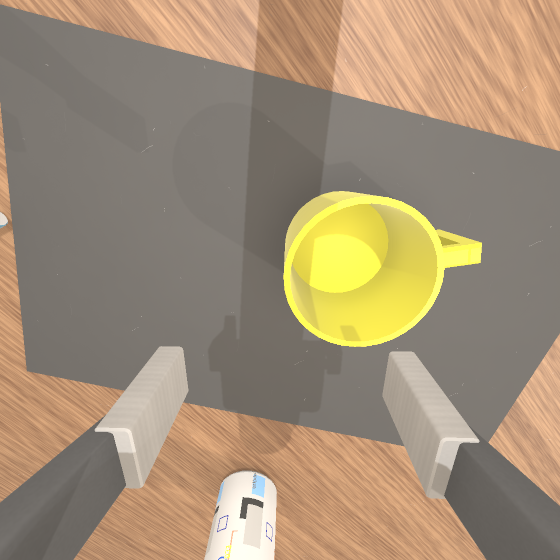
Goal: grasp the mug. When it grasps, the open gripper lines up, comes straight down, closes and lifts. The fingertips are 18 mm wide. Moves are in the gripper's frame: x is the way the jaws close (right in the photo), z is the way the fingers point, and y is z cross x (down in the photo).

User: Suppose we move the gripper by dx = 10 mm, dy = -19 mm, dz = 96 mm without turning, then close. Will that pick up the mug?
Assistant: Yes

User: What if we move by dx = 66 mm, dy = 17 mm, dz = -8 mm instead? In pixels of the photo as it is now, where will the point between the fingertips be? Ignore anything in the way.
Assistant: [467, 429]

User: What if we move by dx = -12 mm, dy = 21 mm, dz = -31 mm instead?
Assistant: [242, 500]
